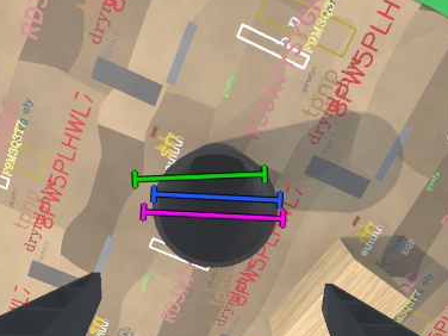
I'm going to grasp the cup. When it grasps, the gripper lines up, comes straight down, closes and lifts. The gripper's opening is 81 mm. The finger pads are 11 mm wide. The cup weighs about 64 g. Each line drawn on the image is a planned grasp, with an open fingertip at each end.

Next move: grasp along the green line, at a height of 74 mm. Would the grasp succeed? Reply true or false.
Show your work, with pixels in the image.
Open fingertips: (135, 179) and (264, 174)
Way in: a finger hits the cup at (273, 186).
Answer: false
